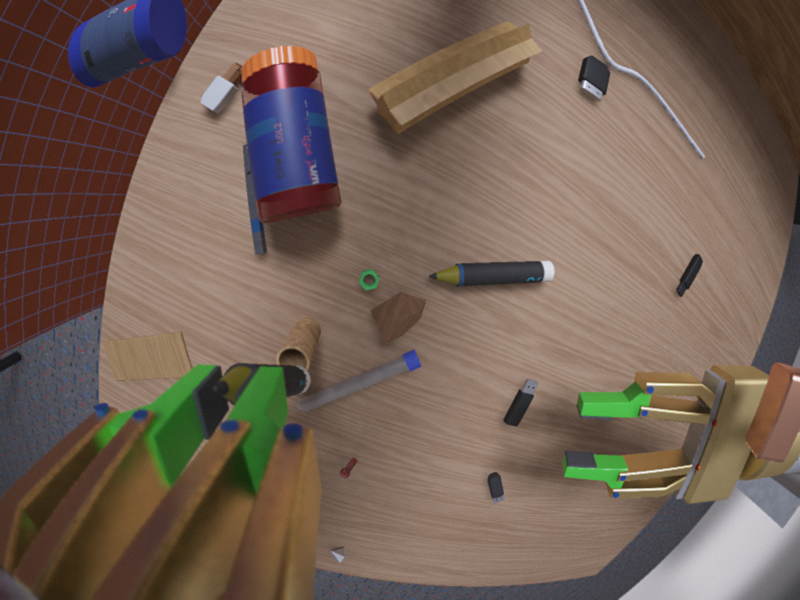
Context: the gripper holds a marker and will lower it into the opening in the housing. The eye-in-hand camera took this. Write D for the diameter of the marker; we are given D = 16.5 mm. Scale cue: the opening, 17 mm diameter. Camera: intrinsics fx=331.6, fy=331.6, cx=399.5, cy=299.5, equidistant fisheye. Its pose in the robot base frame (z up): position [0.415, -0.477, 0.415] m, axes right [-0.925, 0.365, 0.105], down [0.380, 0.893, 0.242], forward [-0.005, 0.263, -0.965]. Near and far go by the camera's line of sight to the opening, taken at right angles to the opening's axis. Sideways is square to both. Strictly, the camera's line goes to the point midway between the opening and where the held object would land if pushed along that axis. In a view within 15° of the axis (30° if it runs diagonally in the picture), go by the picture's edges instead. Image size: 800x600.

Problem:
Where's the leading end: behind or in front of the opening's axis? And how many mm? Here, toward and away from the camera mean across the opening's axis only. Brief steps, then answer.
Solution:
Leading end at (296, 379), opening at (292, 361)
Gap along the axis ≈ 6.4 mm
Pushed straight in, it lands at (298, 374)
Its miss has a component of 9.4 px away from the viewer
Scale that way ≈ 1.48 px/mm
Offset = 9.4 / 1.48 = 6.4 mm
=> Behind, 6.4 mm
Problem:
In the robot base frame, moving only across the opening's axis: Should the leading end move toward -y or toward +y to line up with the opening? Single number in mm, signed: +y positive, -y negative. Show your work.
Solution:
Move to the right ≈ -6.4 mm, along [-0.66, 0.75, 0.00]
Move away from the viewer ≈ -6.3 mm, along [0.75, 0.66, 0.00]
y: -6.4 × 0.75 + -6.3 × 0.66 = -9.0 mm
=> -9.0
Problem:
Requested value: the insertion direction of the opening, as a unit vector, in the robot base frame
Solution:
[0.00, 0.00, -1.00]
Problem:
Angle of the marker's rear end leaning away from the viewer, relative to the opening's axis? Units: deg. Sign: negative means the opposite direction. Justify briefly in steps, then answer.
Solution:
Leading end at (296, 379)
50 mm back along its center line: (266, 383)
If it were straight, that would be at (278, 431)
The difference has a component of 32.5 px toward the viewer
At about 1.81 px/mm, that's 32.5 / 1.81 = 18.0 mm
Its rear end leans asin(18.0 / 50) = 21° that way, so its leading end points away from the viewer
=> -21
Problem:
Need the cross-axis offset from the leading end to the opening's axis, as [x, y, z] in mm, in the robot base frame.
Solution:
[-0.6, -9.0, 0.0]
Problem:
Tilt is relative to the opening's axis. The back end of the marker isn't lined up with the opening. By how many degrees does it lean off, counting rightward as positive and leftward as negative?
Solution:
-14°
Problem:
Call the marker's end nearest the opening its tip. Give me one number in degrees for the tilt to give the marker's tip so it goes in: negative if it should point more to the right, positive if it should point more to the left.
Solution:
+14°
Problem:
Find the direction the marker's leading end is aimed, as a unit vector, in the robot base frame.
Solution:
[0.11, 0.42, -0.90]
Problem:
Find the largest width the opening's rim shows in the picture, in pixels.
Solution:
29 px
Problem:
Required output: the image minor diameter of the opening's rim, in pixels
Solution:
25 px
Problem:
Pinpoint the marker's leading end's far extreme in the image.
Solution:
(291, 390)
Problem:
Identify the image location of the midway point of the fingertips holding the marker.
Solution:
(241, 388)
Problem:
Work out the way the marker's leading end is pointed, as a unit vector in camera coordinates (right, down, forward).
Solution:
[-0.04, 0.20, 0.98]
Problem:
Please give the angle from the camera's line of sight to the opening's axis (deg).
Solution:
27 degrees
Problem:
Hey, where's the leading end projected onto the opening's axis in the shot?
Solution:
(290, 366)
